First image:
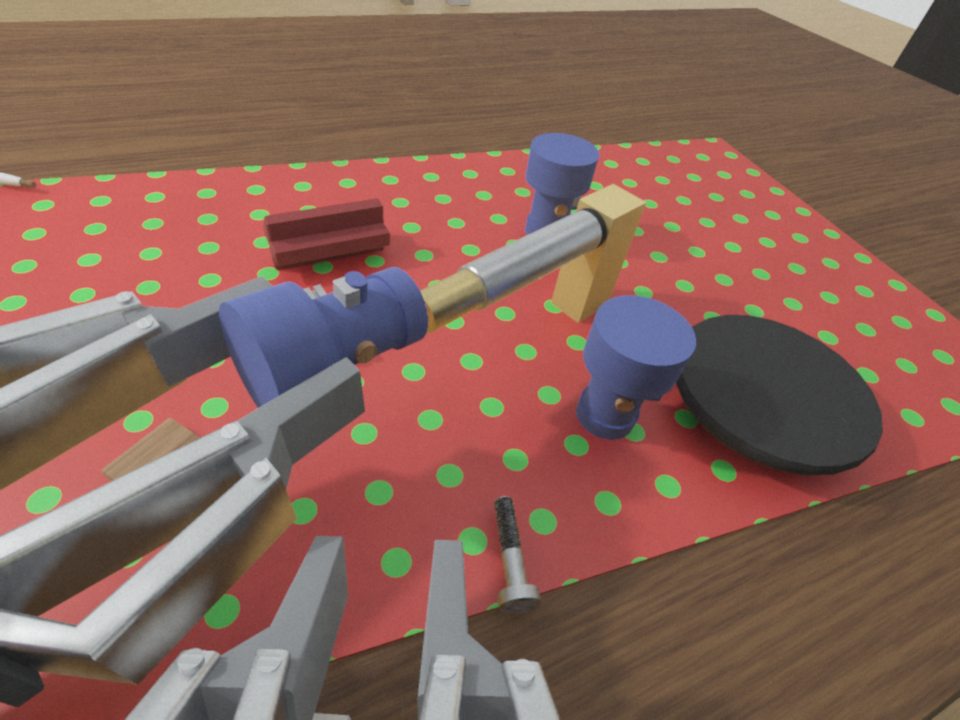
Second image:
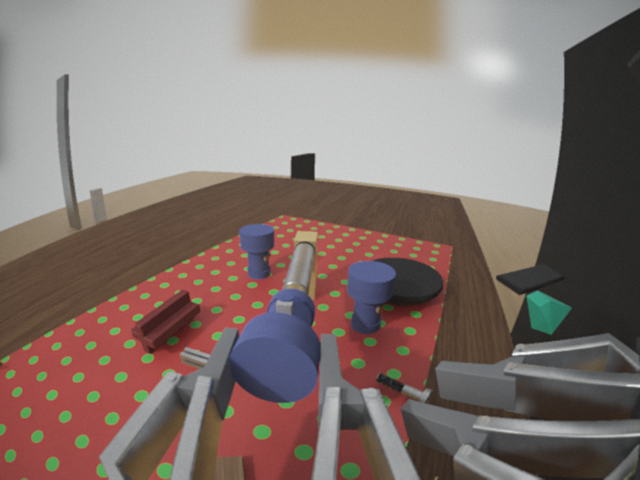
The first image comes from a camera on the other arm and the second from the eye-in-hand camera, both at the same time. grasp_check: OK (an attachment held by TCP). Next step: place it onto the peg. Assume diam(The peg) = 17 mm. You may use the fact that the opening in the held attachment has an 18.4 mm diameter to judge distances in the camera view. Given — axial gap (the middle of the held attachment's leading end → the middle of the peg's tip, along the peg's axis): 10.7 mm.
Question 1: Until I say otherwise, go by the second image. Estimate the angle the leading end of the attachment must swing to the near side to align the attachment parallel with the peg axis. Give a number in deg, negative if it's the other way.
+3.0
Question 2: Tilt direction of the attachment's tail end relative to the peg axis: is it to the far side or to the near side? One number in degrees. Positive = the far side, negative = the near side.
-3.0
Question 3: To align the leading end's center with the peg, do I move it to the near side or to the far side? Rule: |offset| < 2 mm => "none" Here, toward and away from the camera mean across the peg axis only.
Far side
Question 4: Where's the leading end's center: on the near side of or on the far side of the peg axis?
Near side
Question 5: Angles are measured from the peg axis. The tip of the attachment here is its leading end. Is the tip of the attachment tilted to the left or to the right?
The tip is tilted to the right.
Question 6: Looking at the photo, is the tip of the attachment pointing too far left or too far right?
It's pointing too far right.
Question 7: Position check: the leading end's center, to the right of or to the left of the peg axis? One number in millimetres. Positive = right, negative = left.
+0.6
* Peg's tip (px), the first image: (421,314)
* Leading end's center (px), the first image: (405,304)
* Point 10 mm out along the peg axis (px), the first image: (401,324)
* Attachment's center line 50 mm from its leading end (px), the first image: (276,355)
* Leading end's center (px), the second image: (292,308)
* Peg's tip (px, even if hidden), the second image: (290,315)
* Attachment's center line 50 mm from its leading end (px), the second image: (275,361)
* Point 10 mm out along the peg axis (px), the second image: (288,323)
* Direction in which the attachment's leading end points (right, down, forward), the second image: [0.07, -0.31, 0.95]
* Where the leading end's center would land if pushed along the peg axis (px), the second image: (294,299)
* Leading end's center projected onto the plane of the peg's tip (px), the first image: (427,293)
